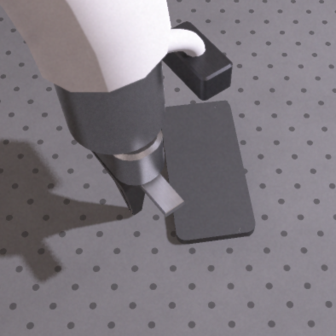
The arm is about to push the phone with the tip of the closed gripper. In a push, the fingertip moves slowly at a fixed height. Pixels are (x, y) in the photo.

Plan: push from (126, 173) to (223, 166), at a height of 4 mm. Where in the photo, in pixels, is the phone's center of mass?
(205, 167)

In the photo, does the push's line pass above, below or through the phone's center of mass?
Through it

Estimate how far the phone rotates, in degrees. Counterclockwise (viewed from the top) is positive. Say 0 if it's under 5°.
0
